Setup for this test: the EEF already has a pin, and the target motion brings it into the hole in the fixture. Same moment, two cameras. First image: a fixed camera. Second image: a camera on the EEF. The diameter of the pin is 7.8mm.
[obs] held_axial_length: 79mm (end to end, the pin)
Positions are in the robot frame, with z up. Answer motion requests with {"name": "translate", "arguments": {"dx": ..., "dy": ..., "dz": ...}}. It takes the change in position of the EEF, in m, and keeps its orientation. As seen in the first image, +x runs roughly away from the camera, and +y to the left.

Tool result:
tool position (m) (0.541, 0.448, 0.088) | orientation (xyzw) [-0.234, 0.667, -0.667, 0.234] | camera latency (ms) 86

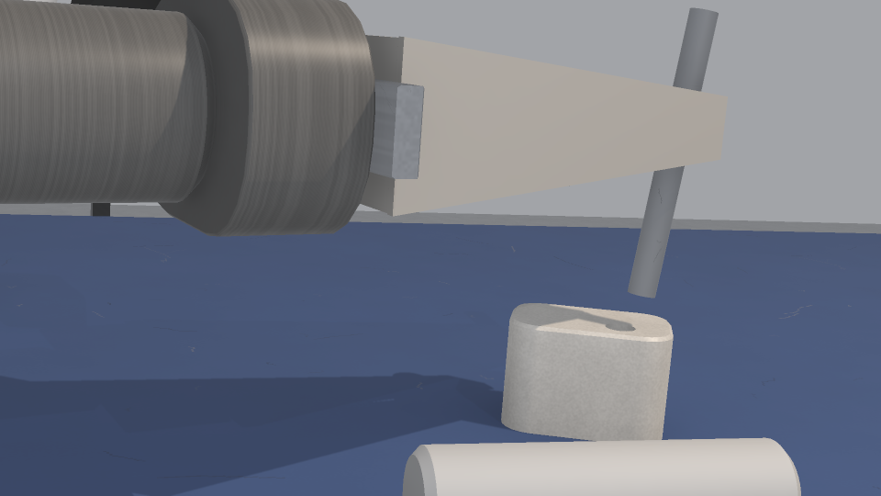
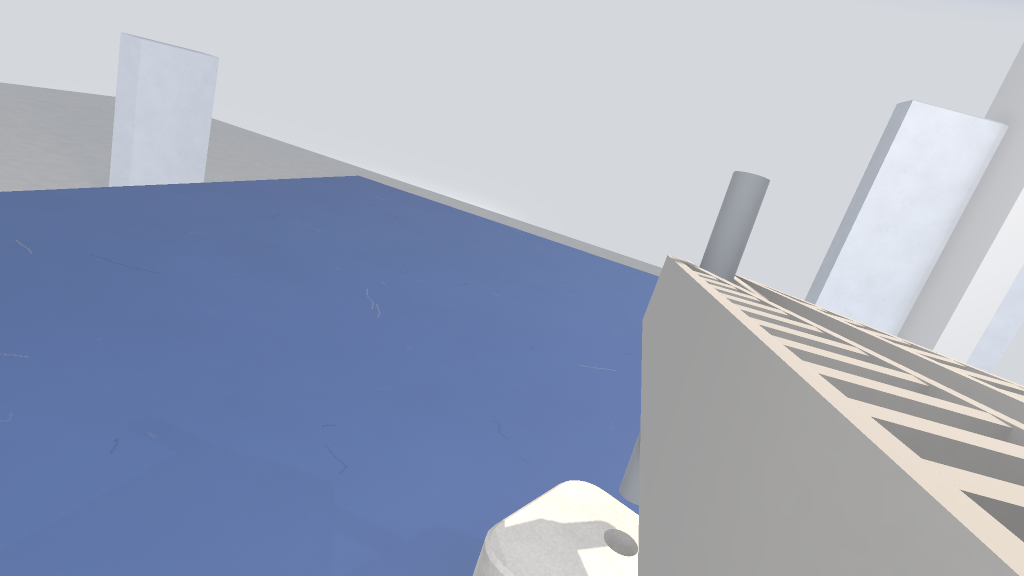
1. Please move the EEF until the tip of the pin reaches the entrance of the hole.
{"name": "translate", "arguments": {"dx": -0.002, "dy": 0.005, "dz": -0.009}}
